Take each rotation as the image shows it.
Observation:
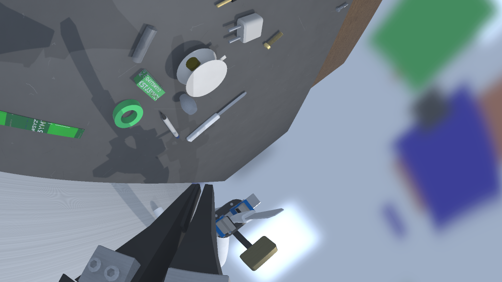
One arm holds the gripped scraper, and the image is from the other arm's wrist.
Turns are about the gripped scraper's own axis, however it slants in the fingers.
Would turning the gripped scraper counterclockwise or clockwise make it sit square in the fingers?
Counterclockwise
